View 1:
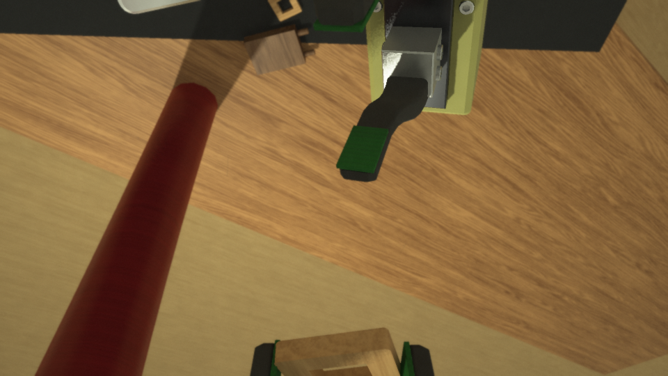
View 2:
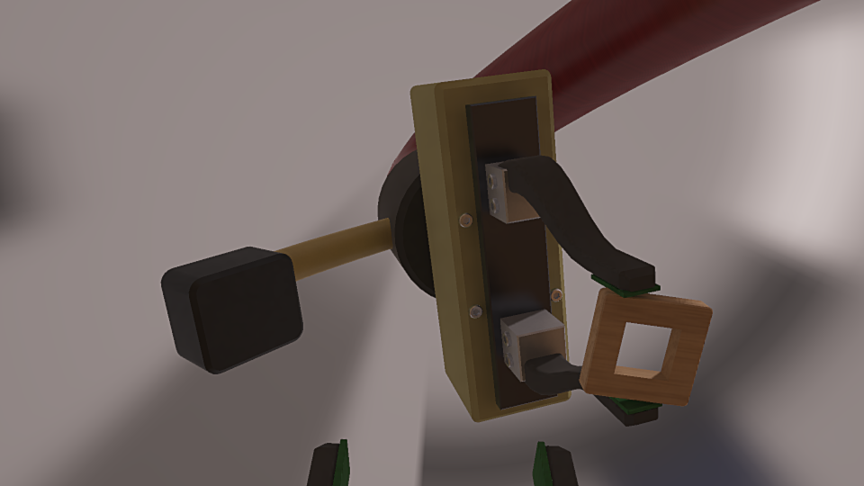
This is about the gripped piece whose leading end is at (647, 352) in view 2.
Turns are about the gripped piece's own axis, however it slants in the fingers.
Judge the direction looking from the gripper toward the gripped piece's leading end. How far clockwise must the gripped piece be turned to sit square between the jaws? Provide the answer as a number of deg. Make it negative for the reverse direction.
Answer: 15
